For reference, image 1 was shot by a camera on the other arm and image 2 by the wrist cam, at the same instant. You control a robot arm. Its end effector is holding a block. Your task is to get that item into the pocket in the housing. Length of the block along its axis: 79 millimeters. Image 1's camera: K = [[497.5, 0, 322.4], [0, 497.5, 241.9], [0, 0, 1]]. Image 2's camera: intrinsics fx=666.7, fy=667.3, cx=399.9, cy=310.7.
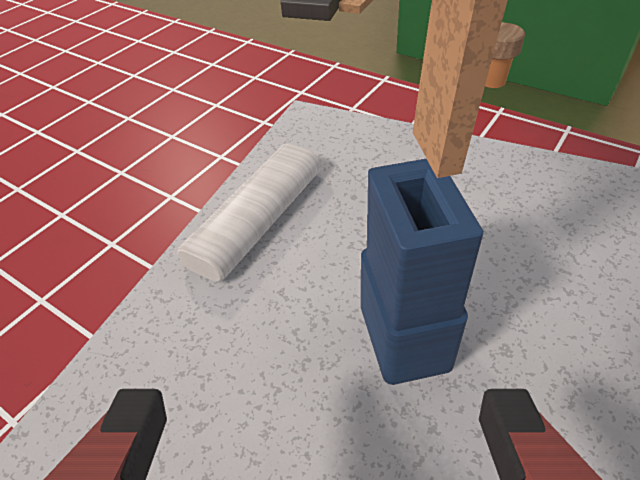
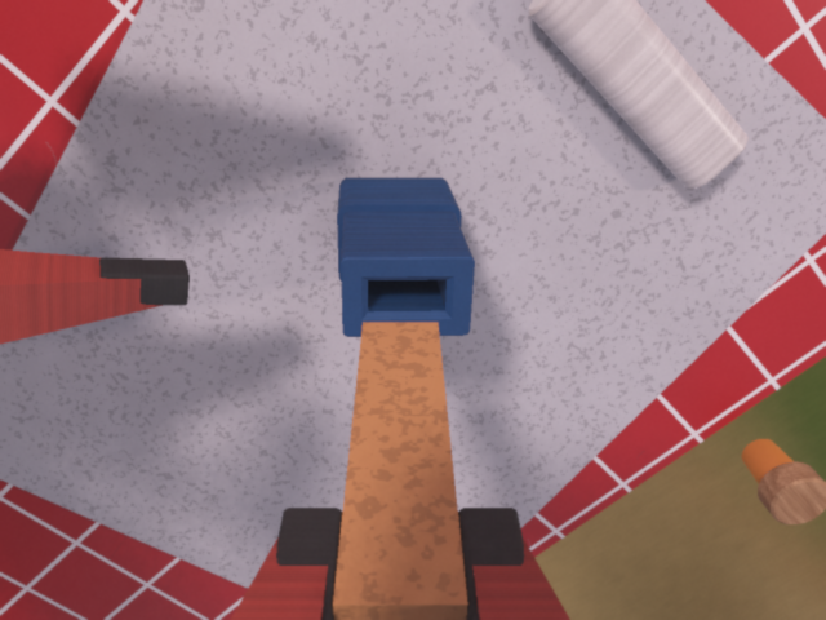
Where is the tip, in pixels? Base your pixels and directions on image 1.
[436, 152]
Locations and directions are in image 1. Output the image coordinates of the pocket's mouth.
[422, 198]
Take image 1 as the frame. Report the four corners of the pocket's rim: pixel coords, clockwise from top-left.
[395, 178], [425, 172], [451, 220], [418, 226]
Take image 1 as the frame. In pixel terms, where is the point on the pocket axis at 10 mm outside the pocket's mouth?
[425, 170]
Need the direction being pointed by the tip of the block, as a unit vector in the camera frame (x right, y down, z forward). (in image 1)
[0.02, 0.64, 0.77]
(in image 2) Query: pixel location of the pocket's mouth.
[407, 298]
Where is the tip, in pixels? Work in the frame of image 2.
[400, 333]
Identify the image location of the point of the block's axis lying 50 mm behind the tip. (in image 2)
[400, 475]
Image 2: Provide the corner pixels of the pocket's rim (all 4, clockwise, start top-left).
[368, 283], [447, 282], [445, 313], [368, 314]
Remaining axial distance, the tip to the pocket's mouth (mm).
17.9 mm
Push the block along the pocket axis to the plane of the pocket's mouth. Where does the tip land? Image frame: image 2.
[396, 301]
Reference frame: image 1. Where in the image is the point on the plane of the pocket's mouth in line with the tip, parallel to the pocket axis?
[428, 204]
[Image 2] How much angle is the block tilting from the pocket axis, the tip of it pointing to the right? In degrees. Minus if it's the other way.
3.5
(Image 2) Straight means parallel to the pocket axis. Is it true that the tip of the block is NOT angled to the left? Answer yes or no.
yes
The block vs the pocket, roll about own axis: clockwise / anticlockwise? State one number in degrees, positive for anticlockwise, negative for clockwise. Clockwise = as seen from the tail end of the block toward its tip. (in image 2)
1.0
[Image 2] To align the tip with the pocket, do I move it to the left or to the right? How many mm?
Right, 3.0 mm
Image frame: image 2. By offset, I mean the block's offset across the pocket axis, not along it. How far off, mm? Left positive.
3.0 mm
